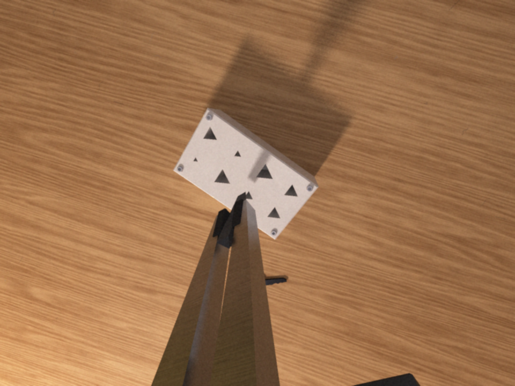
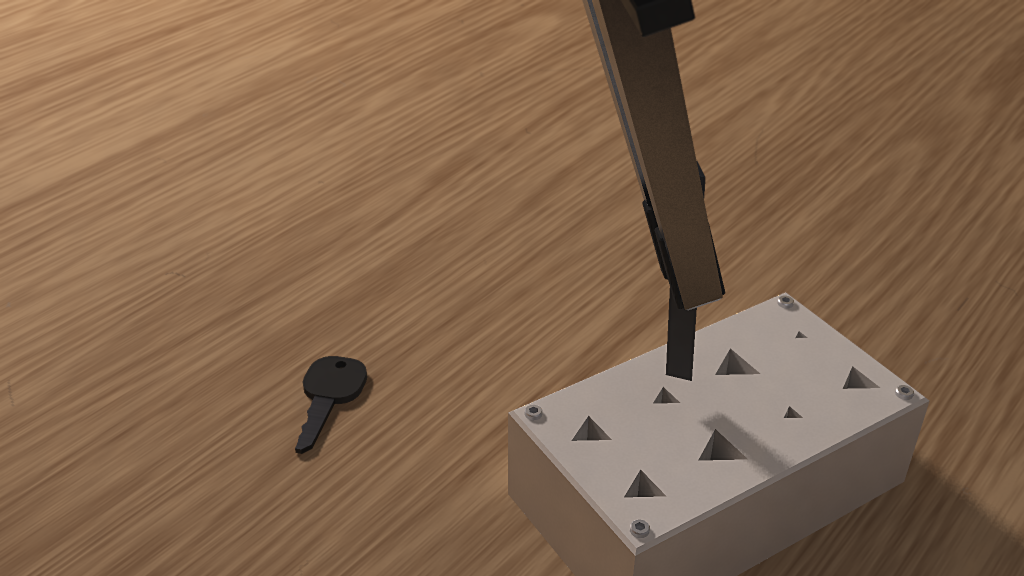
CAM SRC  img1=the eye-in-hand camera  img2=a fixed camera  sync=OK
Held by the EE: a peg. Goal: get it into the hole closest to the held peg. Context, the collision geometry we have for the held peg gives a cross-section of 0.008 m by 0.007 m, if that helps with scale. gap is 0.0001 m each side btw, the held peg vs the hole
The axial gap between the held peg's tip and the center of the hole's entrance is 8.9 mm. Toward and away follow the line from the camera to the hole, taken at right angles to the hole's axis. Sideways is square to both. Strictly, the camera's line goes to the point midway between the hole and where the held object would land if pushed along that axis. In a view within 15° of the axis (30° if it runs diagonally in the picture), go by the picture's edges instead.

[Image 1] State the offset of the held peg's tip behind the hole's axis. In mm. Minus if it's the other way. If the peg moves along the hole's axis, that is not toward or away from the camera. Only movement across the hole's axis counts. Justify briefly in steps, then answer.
Image 1: tip at [243, 196], hole at [248, 196]
Image 2: tip at [680, 372], hole at [665, 397]
Let g be the gap along the axis, d the offset away from image 1's camera, and s the offset to the right in image 1
s ≈ -4.0 mm
In image 1 it looks 1.9 mm out along the axis: 0.36 g + 0.93 d + 0.03 s = 1.9
In image 2 it looks 7.9 mm out along the axis: 0.74 g + 0.46 d - 0.5 s = 7.9
Solving: g = 8.7 mm, d = -1.2 mm
Answer: -1.2

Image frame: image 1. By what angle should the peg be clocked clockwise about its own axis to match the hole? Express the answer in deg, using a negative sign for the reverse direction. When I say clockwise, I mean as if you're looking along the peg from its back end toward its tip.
-24
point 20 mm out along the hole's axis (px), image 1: [244, 204]
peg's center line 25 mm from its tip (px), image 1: [238, 207]
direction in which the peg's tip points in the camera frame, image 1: [0.07, -0.33, 0.94]
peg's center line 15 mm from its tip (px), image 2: [683, 335]
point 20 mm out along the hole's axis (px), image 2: [671, 347]
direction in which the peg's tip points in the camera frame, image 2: [0.05, 0.77, 0.64]
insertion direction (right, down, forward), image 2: [0.00, 0.79, 0.61]
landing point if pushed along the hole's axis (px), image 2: [678, 394]
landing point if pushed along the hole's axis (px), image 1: [245, 192]

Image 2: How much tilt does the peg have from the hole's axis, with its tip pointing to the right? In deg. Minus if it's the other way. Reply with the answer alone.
3

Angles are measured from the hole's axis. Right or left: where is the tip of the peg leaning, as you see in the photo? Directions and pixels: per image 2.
right
